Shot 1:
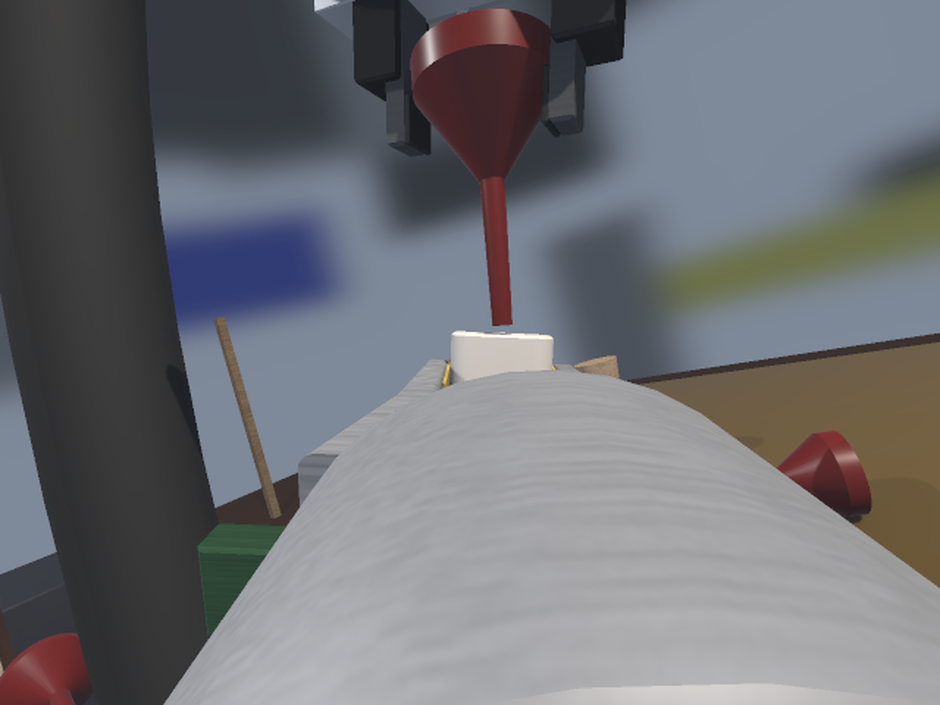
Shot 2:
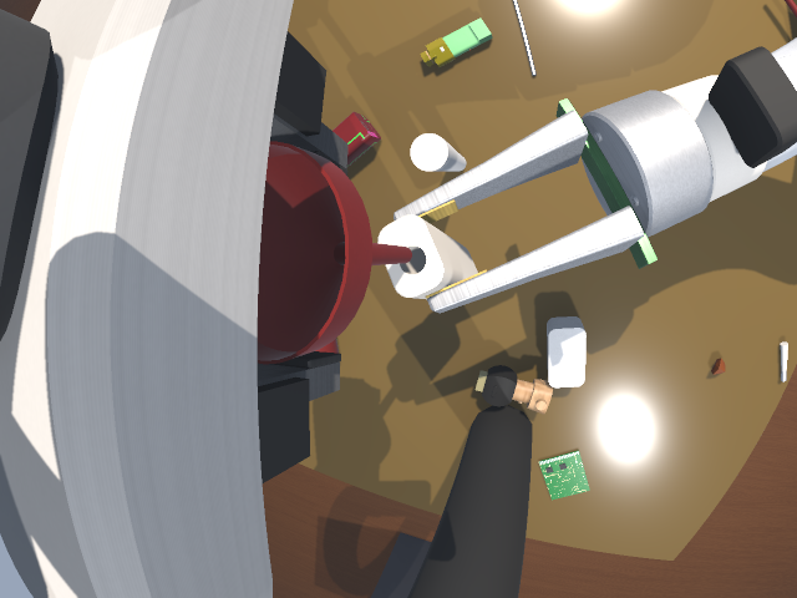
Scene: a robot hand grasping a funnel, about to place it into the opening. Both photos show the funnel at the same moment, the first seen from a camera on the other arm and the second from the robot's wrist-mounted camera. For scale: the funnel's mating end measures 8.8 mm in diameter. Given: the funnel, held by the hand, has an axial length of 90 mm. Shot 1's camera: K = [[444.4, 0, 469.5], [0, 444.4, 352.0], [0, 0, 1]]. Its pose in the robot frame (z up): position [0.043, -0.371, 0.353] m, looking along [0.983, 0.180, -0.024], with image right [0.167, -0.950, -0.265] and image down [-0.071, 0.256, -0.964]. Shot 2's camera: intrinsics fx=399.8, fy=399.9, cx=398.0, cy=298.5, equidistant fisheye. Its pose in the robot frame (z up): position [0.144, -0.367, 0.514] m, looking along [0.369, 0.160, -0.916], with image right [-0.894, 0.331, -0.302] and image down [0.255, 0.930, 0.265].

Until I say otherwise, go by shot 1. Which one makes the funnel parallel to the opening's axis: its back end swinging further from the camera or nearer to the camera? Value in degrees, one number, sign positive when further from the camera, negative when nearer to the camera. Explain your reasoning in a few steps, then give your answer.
If it were straight, the funnel would be seen about 89° from end-on
It's seen about 92° from end-on
Its back end leans 92 - 89 = 3° further from the camera, so its tip points nearer to the camera
Answer: -3

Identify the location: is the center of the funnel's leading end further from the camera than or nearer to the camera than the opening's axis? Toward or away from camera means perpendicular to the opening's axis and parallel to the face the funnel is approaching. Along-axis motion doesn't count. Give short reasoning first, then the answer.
Shot 1: tip at (502, 325), opening at (494, 333)
Shot 2: tip at (404, 254), opening at (412, 260)
Let g be the gap along the axis, d the offset away from shot 1's camera, and s the offset to the right in shot 1
s ≈ 2.7 mm
In shot 1 it looks 3.0 mm out along the axis: 1.0 g + 0.03 d = 3.0
In shot 2 it looks 4.0 mm out along the axis: 0.38 g + 0.71 d + 0.6 s = 4.0
Solving: g = 2.9 mm, d = 1.8 mm
Answer: Further

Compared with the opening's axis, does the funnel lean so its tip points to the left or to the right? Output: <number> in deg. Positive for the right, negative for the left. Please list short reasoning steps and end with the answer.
Tip at (502, 325)
50 mm back along its center line: (492, 180)
If it were straight, that would be at (508, 178)
The difference has a component of 16.6 px to the left
At about 2.92 px/mm, that's 16.6 / 2.92 = 5.7 mm
Its back end leans asin(5.7 / 50) = 7° that way, so its tip points to the right
Answer: 7

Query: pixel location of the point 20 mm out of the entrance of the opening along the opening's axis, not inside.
(496, 275)

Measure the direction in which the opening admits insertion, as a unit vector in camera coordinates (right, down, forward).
[-0.04, 1.00, 0.08]

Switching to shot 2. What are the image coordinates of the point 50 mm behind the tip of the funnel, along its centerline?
(343, 253)

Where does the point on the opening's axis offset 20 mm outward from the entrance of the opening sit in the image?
(393, 253)

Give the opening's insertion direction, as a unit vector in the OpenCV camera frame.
[0.39, 0.03, 0.92]

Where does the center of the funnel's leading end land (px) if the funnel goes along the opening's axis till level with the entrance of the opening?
(406, 255)

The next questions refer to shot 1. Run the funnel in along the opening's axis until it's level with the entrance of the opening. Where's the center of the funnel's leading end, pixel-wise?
(502, 333)
